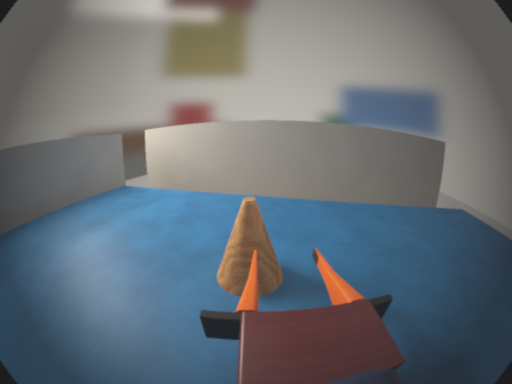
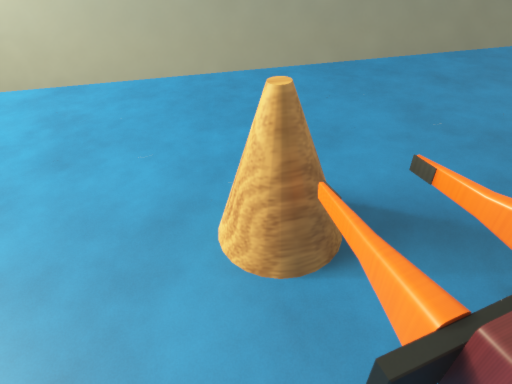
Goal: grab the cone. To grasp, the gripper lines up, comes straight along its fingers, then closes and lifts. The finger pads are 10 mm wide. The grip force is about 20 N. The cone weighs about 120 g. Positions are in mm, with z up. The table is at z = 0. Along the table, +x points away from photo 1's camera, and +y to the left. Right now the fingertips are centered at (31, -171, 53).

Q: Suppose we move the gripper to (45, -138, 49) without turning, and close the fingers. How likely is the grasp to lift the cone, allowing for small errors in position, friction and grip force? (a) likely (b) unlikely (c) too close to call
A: b

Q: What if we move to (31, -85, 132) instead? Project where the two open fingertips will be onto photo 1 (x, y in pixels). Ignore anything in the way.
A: (160, 170) and (218, 169)

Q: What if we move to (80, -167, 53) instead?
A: (254, 230) and (298, 230)

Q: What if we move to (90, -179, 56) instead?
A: (264, 224) and (306, 224)

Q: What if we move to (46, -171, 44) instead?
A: (258, 253) and (308, 252)

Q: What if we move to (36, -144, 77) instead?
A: (228, 229) and (286, 229)

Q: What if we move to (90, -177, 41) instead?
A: (262, 236) and (304, 235)

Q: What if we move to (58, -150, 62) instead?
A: (238, 232) and (288, 232)
